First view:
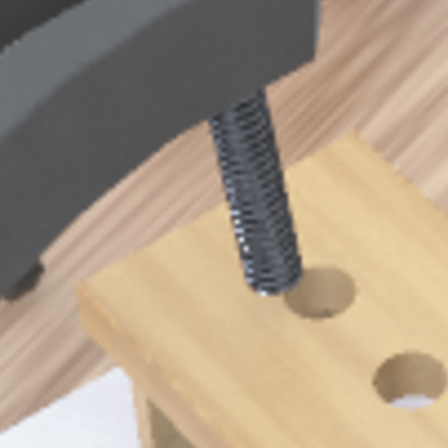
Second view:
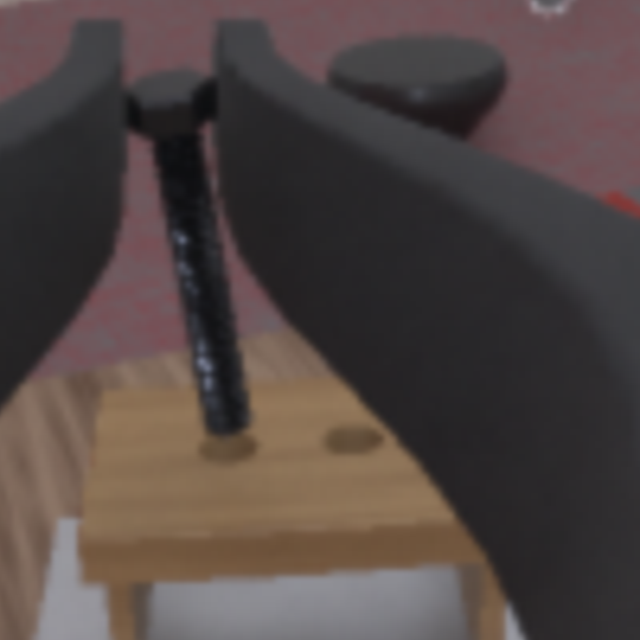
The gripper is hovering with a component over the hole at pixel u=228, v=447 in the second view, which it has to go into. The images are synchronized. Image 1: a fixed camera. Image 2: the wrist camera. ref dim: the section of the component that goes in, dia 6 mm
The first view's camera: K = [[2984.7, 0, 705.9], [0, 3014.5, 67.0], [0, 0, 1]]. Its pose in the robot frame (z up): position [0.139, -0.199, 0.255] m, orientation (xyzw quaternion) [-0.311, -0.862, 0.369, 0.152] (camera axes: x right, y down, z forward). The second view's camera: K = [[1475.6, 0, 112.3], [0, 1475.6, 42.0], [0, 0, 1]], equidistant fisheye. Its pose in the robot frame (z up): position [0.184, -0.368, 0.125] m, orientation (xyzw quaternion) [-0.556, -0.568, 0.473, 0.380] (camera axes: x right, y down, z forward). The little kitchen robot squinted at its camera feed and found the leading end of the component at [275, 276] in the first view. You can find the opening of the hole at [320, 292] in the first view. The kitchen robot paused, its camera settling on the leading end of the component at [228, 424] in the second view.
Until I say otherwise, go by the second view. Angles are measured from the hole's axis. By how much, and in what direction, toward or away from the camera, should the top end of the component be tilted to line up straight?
3° away from the camera
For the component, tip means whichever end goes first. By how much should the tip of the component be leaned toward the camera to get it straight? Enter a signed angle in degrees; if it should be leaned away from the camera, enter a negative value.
3°
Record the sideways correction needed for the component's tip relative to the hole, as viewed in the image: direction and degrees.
Left, 5°
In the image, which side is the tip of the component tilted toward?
Right
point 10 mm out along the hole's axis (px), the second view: [222, 376]
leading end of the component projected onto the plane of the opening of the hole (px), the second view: [231, 470]
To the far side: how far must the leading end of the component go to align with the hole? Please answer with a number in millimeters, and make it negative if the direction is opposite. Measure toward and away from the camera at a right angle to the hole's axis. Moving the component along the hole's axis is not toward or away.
+5
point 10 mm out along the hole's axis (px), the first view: [314, 223]
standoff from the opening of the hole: 6 mm
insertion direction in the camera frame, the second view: [0.09, 0.96, 0.26]
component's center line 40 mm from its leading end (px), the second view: [171, 110]
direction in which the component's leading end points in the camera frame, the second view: [0.18, 0.93, 0.31]
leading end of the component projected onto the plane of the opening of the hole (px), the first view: [279, 320]
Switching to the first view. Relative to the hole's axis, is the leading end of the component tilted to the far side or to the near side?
near side
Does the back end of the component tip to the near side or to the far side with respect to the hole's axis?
far side
